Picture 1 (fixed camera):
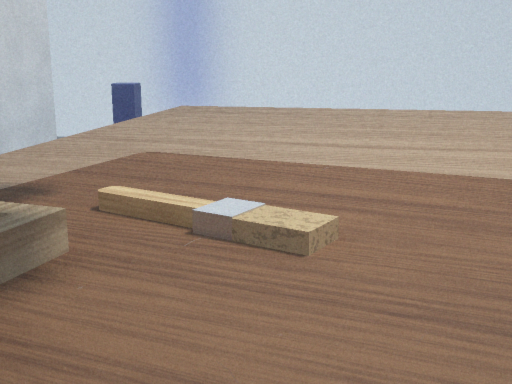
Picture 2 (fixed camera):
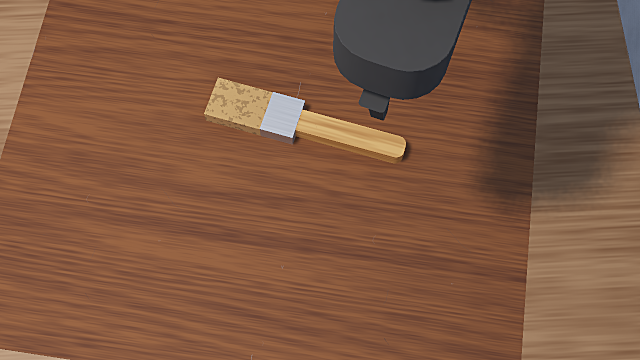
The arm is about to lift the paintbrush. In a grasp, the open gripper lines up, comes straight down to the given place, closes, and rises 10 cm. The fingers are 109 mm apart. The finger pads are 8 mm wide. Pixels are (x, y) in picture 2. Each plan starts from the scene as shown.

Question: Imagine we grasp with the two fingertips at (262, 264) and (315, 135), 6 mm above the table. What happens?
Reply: A finger hits the paintbrush on the way in.

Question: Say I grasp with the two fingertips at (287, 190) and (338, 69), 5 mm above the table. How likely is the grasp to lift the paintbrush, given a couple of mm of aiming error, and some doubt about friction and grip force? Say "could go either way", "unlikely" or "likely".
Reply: likely

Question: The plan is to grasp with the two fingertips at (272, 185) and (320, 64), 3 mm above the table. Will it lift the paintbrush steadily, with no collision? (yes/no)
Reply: yes

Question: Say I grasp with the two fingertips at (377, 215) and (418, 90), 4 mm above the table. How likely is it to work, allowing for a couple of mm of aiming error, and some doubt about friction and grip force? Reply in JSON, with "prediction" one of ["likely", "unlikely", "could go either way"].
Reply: {"prediction": "likely"}

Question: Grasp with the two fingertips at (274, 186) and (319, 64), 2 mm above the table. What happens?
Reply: It's held firmly, and lifts cleanly.

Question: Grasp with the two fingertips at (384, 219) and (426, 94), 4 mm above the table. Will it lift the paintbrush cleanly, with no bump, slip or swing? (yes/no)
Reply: no

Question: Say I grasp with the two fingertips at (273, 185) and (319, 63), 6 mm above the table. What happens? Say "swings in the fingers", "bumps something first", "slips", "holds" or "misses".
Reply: holds

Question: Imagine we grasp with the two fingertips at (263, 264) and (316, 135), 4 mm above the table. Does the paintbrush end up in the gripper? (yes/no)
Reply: no

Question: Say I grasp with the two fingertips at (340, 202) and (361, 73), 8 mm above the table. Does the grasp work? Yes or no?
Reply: Yes
